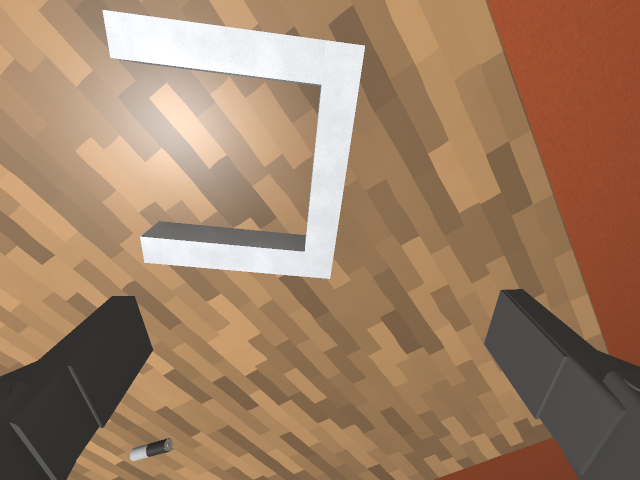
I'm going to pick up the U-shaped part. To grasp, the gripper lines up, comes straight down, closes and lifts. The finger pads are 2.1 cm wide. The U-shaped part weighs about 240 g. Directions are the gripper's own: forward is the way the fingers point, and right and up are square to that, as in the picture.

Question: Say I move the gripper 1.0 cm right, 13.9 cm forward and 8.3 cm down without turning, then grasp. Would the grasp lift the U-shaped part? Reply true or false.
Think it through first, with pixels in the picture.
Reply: Open fingertips: (266, 287) and (392, 284)
Their height above the table: 1.7 cm
Way in: clear.
Between the pads: nothing. They close 0.5 cm to the side of it.
Answer: false

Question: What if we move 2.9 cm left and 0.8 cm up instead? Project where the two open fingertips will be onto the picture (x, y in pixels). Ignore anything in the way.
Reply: (40, 305) and (402, 299)
